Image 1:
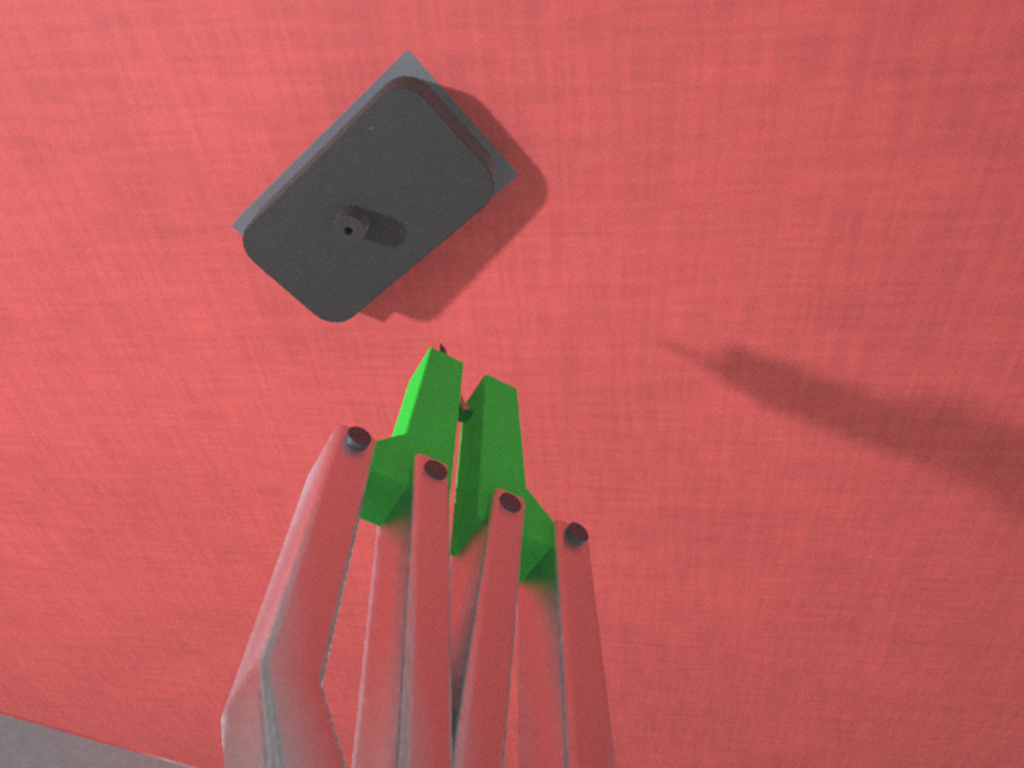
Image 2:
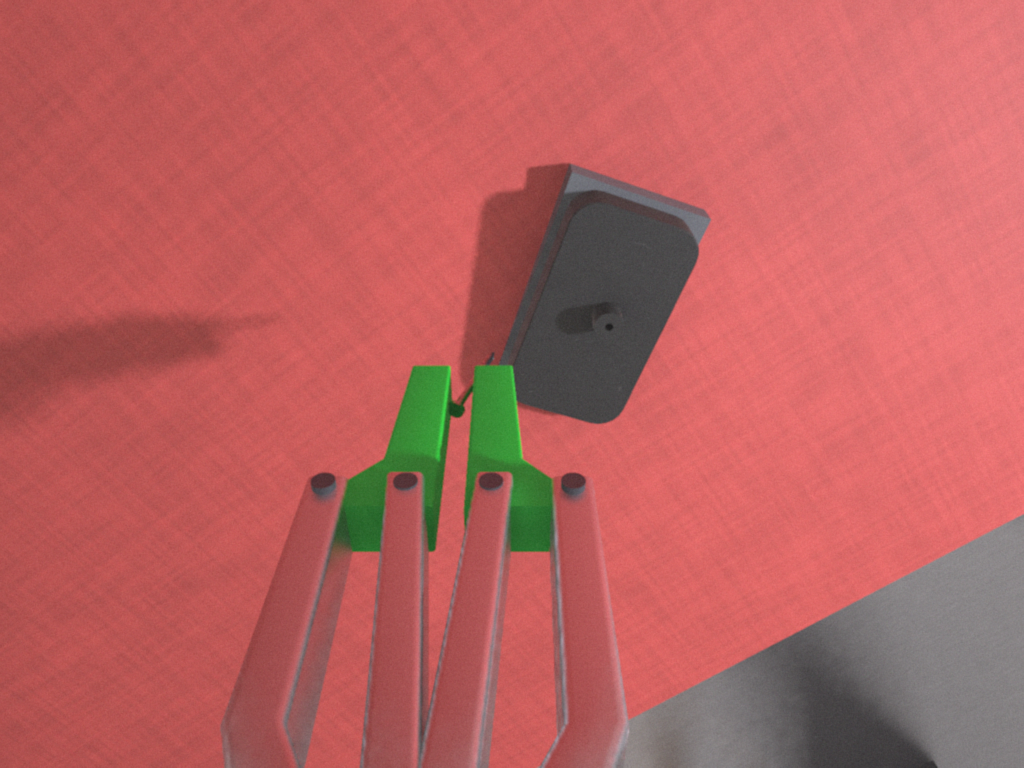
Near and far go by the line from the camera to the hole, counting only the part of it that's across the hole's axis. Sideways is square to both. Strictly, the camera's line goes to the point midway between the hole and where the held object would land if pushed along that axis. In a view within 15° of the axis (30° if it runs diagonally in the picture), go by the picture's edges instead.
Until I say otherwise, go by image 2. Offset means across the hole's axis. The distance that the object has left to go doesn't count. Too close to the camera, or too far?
Too close.
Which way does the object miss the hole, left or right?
left
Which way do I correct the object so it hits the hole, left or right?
right
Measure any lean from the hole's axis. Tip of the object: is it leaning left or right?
Right.
